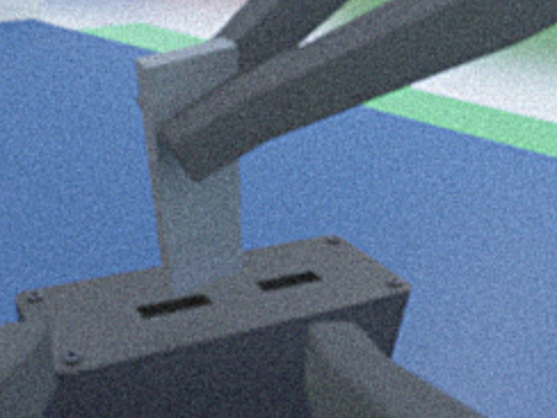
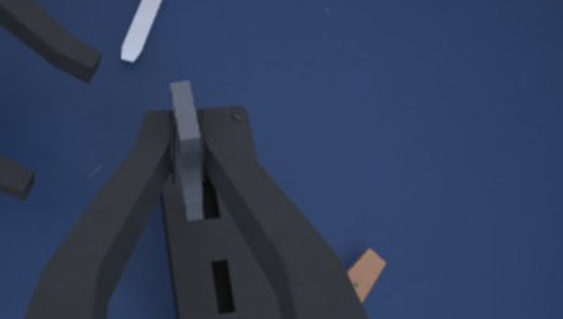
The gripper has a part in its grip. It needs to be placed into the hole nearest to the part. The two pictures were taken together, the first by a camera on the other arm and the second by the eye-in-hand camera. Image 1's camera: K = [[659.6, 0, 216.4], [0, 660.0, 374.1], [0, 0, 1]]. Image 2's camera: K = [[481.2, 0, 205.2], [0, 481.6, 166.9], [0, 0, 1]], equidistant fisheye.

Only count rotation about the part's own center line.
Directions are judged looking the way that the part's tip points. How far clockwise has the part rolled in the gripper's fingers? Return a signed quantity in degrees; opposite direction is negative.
-7
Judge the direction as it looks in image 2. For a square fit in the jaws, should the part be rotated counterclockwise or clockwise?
clockwise
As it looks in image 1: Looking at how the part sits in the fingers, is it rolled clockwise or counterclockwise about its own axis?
counterclockwise
